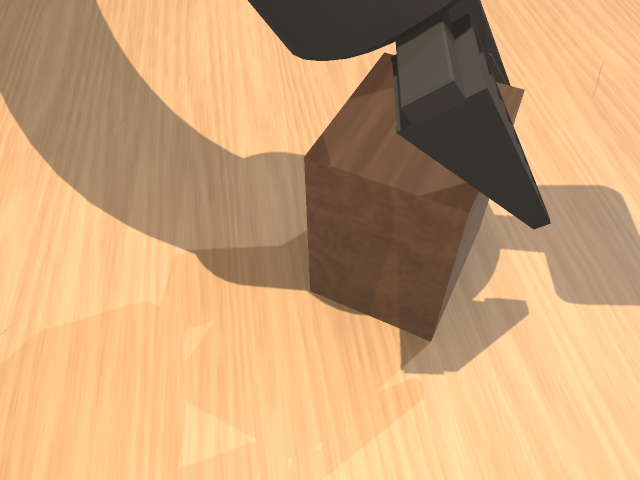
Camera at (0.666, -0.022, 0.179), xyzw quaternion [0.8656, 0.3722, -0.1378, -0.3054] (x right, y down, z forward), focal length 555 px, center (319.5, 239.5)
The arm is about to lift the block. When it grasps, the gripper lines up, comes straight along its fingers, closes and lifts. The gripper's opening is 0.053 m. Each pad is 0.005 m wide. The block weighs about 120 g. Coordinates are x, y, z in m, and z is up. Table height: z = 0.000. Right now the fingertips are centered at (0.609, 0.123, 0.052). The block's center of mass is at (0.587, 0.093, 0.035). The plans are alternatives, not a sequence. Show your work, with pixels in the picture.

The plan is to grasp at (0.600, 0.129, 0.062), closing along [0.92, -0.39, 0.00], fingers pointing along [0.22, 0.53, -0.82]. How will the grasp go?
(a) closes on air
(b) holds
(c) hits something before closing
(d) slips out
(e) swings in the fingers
Open fingertips: (477, 66) and (566, 160)
Their height above the table: 0.062 m
Way in: clear.
The fingers overlap it by 0.011 m from their tips.
They meet a corner or a slope.
That's too steep for friction to hold.
Answer: d

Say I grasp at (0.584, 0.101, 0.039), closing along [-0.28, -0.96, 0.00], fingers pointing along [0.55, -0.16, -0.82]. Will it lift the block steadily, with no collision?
Open fingertips: (352, 201) and (477, 152)
Their height above the table: 0.039 m
Way in: a finger hits the block at (337, 137).
Answer: No
